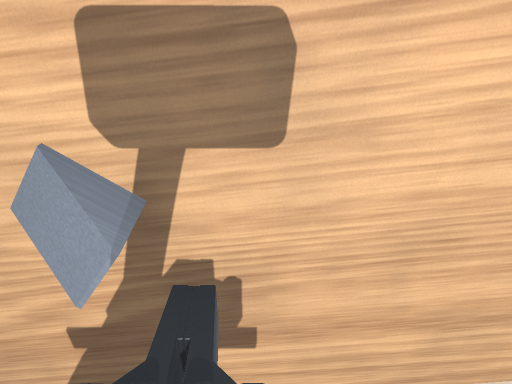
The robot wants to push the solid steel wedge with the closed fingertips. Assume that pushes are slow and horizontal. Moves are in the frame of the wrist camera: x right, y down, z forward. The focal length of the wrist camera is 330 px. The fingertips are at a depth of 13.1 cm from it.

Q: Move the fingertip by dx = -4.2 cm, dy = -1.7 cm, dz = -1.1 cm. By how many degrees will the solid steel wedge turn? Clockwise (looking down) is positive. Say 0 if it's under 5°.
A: 19
